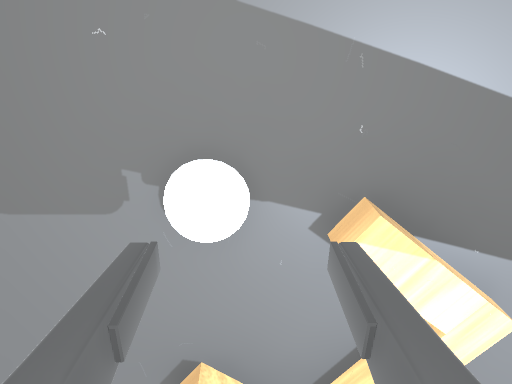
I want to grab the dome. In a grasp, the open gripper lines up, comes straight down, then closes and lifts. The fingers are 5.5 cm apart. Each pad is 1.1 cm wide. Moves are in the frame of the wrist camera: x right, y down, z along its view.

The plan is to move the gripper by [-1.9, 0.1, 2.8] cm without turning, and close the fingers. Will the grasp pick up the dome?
No.
